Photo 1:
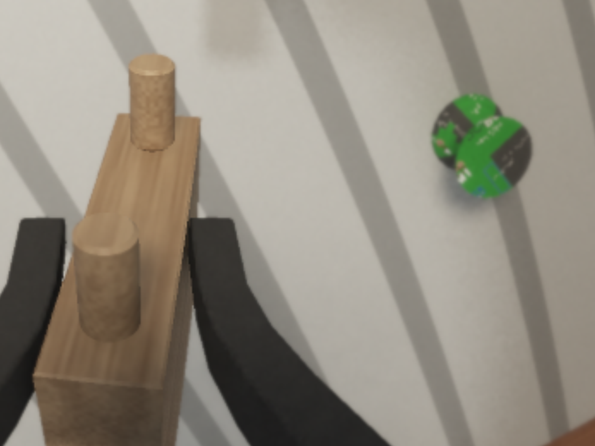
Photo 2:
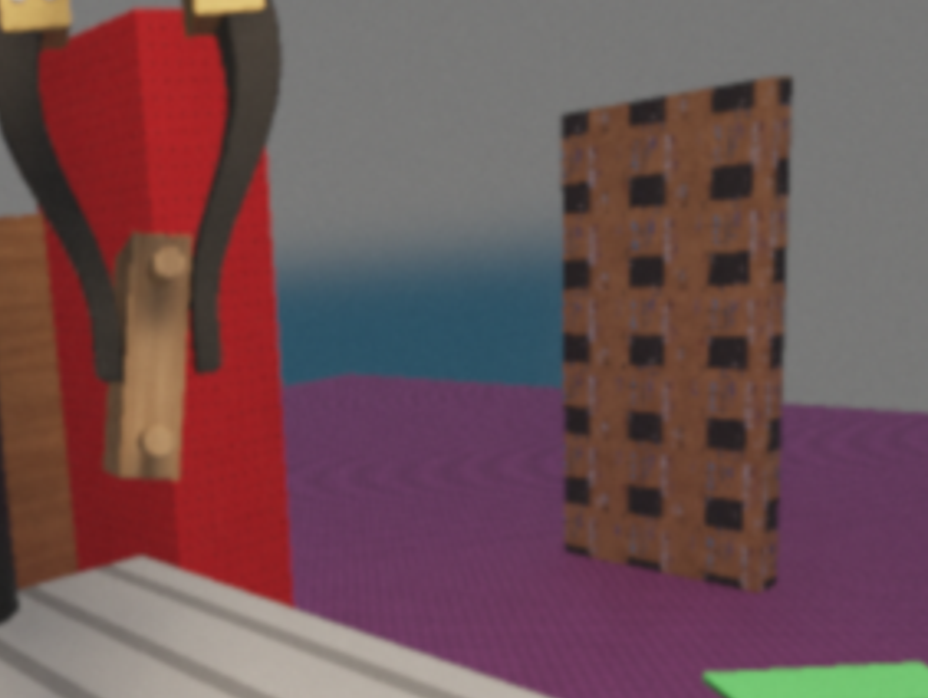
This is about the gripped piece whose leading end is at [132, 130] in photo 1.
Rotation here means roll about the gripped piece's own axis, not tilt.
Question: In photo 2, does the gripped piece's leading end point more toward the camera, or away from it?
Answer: Toward
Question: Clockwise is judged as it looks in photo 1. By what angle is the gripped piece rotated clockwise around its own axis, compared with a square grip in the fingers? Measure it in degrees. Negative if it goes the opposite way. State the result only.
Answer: 9
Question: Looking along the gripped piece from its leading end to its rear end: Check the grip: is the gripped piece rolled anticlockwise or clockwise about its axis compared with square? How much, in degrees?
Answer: Clockwise, 9°
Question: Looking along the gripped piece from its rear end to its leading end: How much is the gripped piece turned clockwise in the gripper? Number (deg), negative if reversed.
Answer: -9
